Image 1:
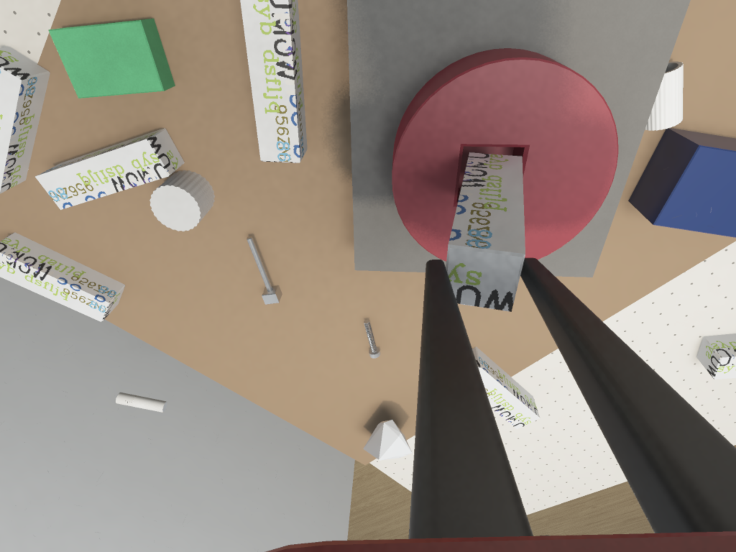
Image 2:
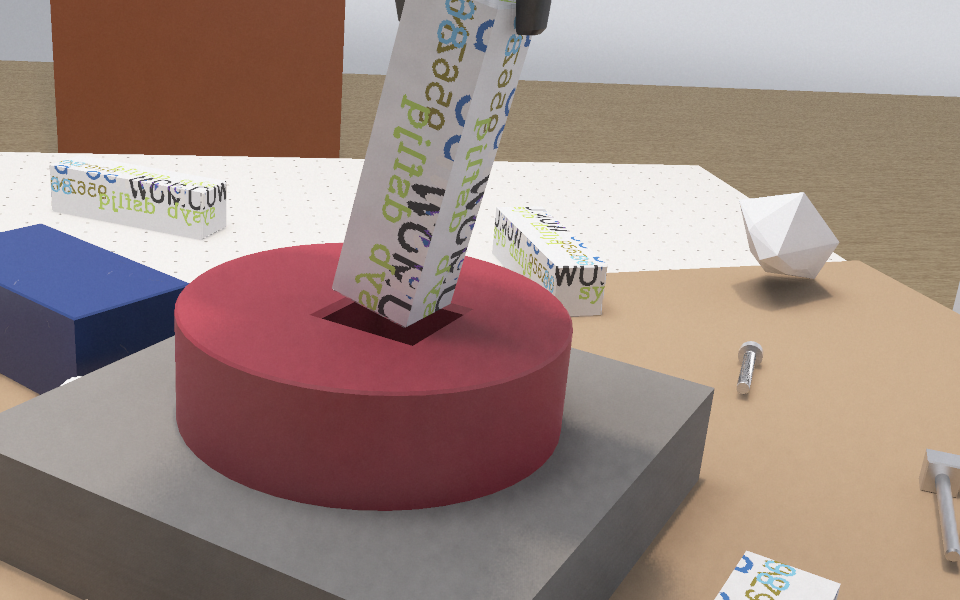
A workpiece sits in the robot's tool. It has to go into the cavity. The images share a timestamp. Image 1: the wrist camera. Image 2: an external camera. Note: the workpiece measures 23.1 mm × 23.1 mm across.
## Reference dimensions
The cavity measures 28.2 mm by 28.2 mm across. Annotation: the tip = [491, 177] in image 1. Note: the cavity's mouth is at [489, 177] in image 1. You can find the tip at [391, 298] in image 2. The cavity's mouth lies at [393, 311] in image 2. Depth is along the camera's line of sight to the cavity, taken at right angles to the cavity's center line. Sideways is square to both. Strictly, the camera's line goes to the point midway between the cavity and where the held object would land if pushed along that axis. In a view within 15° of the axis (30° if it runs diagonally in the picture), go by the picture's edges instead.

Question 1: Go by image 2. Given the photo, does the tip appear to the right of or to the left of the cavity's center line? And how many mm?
0.6 mm left

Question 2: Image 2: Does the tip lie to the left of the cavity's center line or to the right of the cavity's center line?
left

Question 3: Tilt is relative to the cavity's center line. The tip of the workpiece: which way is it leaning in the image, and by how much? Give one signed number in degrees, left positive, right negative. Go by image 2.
11°

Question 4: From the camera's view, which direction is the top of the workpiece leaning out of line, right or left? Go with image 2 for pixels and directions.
Right

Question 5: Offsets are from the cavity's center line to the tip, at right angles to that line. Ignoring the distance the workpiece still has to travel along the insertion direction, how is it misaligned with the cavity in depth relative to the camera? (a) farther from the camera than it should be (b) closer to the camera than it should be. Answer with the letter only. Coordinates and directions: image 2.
b

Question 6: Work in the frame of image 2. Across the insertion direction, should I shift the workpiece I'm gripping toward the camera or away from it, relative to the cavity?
I should shift it away from the camera.

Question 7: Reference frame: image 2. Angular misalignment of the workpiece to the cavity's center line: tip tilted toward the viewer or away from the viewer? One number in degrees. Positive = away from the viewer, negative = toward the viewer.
4

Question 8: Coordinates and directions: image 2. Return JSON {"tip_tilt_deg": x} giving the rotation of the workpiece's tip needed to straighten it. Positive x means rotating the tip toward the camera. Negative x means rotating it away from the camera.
{"tip_tilt_deg": 4}
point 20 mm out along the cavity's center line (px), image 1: [497, 194]
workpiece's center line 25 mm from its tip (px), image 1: [489, 201]
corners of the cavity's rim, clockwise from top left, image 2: [318, 314], [377, 284], [465, 309], [410, 342]
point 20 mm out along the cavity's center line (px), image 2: [397, 240]
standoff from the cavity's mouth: 4.1 mm
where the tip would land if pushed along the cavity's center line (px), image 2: [390, 313]
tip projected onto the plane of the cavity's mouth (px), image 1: [490, 174]
